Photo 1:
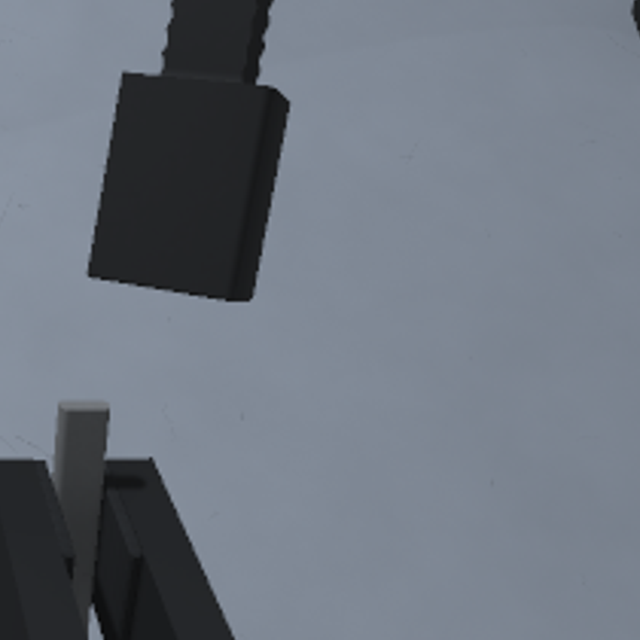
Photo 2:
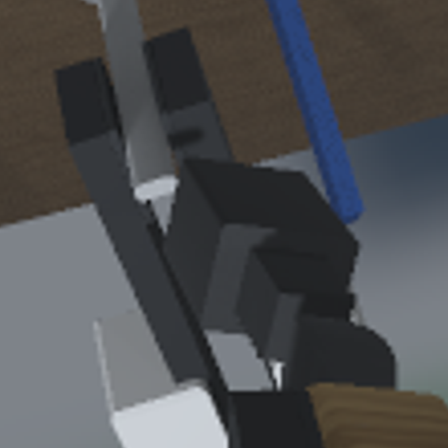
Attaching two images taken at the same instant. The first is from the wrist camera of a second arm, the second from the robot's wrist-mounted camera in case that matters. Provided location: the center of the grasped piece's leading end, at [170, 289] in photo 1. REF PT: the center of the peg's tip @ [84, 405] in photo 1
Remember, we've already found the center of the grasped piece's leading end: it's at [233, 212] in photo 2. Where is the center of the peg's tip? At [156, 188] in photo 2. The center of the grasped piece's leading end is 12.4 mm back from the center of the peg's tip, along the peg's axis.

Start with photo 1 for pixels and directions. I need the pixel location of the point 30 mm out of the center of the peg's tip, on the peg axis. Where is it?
[109, 128]
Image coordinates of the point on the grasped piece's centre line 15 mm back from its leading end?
[196, 148]
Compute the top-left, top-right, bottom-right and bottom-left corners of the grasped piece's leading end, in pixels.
[84, 276], [116, 278], [253, 301], [232, 302]
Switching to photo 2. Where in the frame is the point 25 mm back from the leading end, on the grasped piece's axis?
[289, 299]
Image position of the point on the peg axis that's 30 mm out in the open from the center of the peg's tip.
[189, 348]
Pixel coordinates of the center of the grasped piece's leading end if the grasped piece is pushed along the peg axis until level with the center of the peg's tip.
[217, 152]
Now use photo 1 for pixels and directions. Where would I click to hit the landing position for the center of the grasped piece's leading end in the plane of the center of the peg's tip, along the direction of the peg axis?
[158, 395]
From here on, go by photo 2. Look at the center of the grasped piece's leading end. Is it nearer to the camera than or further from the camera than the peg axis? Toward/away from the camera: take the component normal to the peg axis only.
Nearer
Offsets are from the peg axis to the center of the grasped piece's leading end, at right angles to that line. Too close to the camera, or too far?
Too close.
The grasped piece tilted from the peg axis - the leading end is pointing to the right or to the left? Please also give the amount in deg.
7° left
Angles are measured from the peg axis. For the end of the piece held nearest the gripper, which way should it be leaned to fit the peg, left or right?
left
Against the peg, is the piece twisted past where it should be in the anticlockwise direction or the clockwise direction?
clockwise
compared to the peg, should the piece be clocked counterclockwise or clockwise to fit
counterclockwise
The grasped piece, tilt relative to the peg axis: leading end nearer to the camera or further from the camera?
Further
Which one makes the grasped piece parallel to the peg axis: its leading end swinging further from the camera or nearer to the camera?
Nearer
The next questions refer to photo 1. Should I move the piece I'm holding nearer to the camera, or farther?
I should move it nearer.
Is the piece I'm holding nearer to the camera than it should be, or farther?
It's farther than it should be.
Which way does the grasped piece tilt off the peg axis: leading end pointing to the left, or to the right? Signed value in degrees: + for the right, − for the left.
-4
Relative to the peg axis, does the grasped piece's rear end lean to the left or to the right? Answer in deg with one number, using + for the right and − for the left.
4
